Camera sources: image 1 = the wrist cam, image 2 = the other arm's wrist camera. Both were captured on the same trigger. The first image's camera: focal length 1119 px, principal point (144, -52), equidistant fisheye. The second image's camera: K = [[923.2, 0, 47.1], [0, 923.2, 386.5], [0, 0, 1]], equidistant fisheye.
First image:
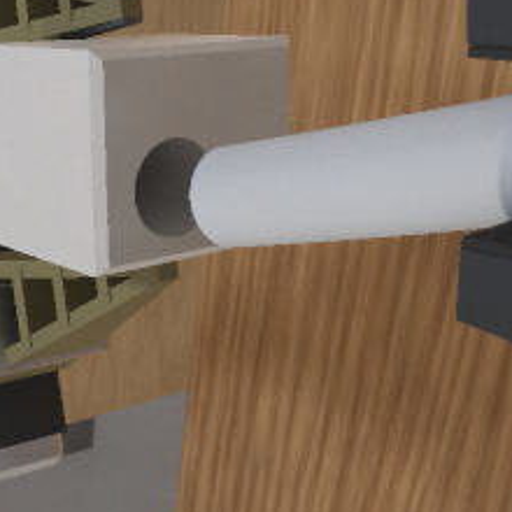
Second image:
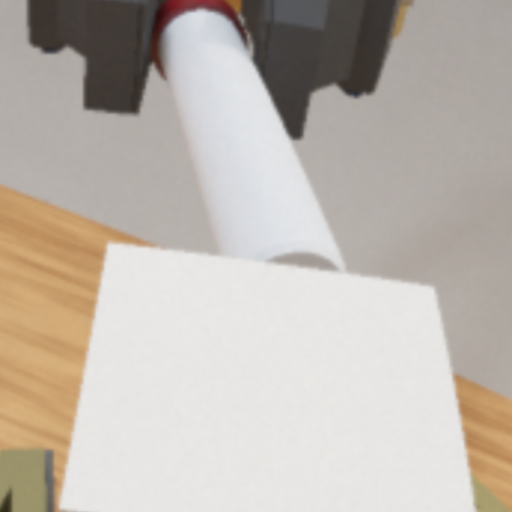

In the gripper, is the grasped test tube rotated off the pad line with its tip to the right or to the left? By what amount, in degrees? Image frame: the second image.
right, 14°
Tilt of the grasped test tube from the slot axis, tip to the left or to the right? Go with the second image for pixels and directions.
right
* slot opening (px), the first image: (175, 187)
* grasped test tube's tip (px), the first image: (225, 197)
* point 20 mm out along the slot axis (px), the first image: (264, 204)
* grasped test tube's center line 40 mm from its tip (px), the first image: (440, 170)
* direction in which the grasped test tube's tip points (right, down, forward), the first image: [-0.60, 0.24, 0.77]
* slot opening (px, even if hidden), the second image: (294, 359)
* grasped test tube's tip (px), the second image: (291, 294)
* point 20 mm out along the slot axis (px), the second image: (289, 250)
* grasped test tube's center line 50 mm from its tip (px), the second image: (218, 94)
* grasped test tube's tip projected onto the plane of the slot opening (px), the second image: (294, 360)
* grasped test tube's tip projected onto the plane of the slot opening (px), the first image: (176, 187)
